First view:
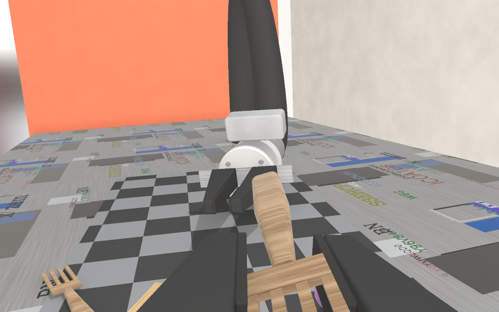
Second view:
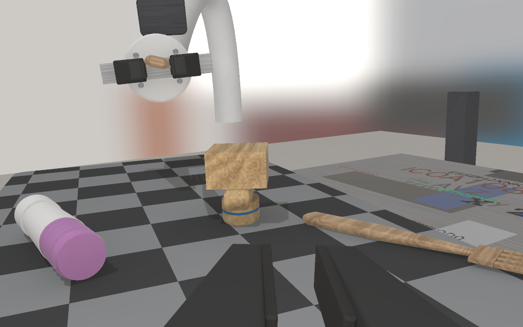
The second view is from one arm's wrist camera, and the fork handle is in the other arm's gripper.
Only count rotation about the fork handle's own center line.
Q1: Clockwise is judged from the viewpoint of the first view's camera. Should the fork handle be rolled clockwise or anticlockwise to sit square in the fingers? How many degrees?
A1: 18.0° clockwise
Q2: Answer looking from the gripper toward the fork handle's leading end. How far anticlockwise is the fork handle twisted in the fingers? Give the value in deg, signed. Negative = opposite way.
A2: 18.0
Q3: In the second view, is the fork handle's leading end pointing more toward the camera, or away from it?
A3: toward
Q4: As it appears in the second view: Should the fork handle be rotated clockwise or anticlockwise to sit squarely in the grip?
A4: anticlockwise
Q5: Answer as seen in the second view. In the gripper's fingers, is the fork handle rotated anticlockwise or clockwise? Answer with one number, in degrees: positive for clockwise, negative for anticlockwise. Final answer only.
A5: 18.0
